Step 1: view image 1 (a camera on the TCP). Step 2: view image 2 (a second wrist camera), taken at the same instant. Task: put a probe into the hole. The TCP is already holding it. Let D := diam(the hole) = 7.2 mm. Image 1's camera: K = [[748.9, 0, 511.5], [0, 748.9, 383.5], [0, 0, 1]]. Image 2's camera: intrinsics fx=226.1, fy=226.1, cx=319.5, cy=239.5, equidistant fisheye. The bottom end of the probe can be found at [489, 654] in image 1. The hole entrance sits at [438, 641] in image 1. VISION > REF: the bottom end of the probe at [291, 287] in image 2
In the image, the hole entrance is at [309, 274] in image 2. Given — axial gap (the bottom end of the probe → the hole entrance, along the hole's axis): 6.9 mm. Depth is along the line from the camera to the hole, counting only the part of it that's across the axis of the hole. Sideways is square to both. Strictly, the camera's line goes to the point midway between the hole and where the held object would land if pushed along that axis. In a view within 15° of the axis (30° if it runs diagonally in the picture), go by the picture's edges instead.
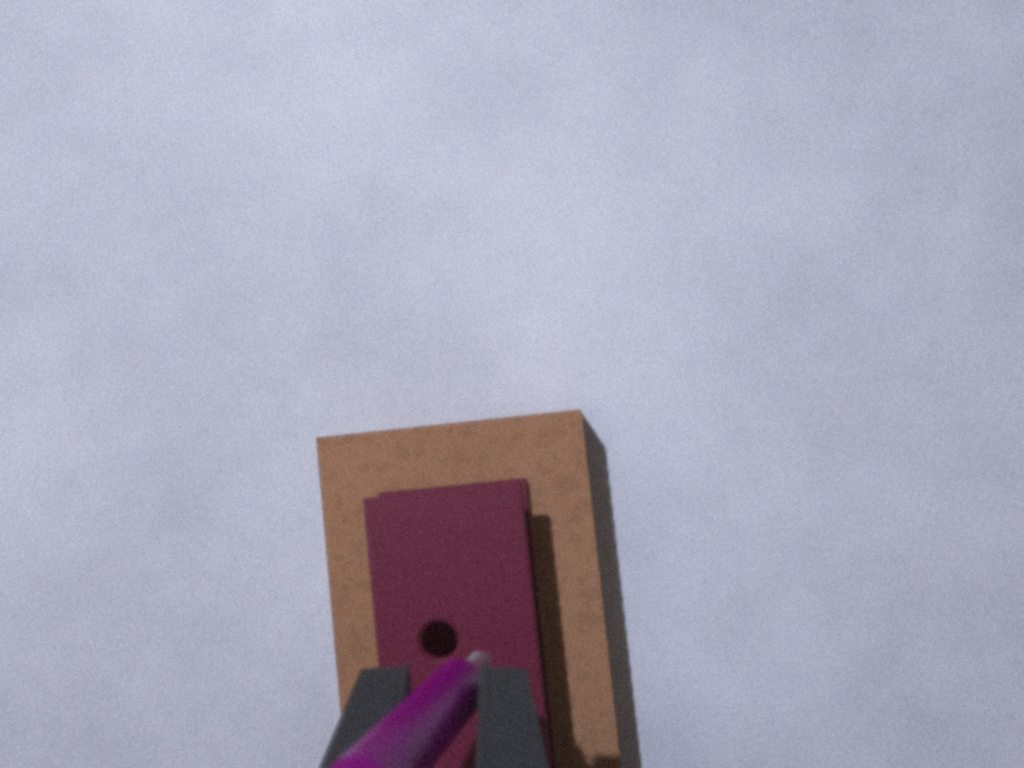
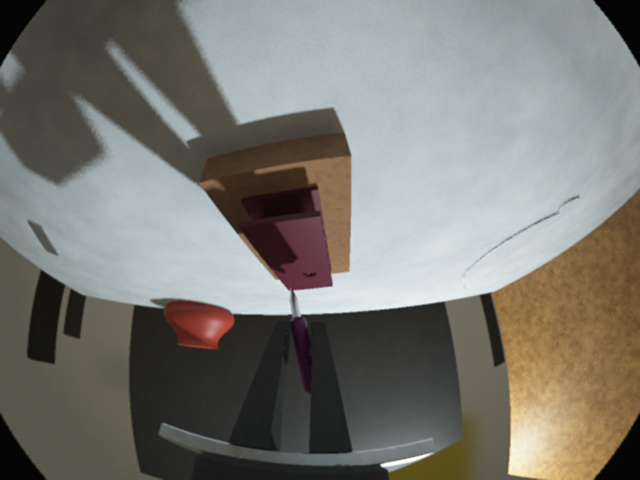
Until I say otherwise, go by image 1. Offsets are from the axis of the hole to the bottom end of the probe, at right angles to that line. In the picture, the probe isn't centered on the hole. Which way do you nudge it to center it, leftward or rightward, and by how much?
Leftward, 10 mm
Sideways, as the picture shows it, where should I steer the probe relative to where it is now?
Further left
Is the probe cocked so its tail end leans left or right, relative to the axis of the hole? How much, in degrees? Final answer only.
left, 8 degrees
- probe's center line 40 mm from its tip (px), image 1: [414, 736]
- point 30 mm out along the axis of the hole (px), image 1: [403, 698]
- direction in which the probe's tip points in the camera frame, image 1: [0.22, 0.08, 0.97]
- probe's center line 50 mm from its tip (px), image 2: [309, 376]
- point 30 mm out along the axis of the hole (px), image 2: [313, 326]
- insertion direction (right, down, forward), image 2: [-0.08, -0.87, 0.49]
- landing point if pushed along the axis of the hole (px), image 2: [290, 275]
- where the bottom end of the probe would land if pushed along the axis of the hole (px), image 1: [493, 643]
